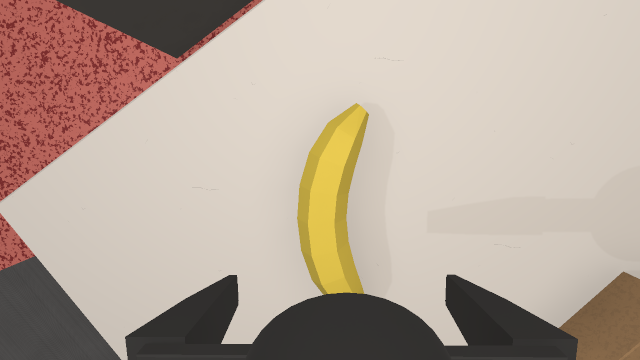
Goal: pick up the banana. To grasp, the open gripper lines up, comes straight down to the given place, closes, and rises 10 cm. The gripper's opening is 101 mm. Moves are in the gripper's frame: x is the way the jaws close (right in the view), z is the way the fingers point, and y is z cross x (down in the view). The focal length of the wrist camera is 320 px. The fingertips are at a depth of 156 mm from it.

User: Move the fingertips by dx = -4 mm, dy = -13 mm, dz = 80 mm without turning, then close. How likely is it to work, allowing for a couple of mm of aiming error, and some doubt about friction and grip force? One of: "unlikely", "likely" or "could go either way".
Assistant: could go either way
